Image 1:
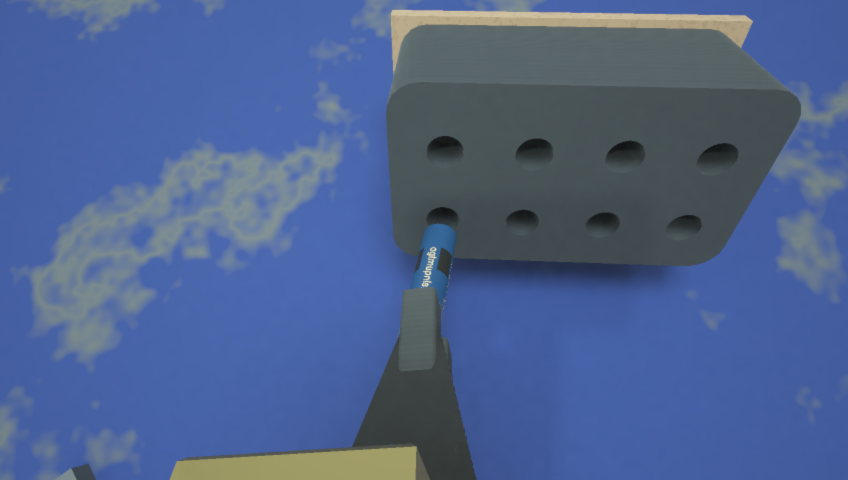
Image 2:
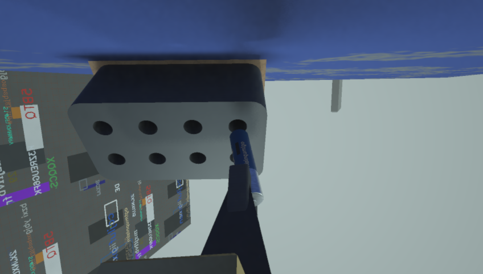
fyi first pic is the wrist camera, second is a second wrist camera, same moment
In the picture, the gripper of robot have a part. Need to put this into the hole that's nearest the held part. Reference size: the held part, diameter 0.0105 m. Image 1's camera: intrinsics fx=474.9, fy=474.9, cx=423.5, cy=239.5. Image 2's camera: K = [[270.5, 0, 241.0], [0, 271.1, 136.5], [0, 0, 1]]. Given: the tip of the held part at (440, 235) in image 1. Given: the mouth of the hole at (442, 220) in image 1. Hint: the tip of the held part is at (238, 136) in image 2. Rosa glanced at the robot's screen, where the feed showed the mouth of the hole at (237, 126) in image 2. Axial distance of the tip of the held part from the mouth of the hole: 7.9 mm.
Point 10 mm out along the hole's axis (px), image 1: (442, 240)
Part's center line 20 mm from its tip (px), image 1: (430, 282)
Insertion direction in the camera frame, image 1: [0.05, -0.68, 0.73]
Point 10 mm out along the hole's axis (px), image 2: (237, 138)
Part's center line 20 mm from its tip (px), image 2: (244, 161)
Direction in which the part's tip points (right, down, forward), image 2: [-0.14, -0.64, 0.75]
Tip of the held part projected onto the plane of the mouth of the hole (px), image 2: (238, 127)
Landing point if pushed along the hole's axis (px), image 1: (441, 219)
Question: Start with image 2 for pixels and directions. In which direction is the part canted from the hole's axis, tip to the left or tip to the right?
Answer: Left
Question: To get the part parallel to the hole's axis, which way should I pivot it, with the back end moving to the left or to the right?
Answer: Left
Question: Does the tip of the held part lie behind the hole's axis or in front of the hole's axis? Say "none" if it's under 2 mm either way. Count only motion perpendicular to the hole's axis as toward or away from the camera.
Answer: none
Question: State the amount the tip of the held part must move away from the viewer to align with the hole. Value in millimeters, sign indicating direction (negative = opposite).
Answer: -0.4
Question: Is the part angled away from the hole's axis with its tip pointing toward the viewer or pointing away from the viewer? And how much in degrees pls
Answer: Away, 1°
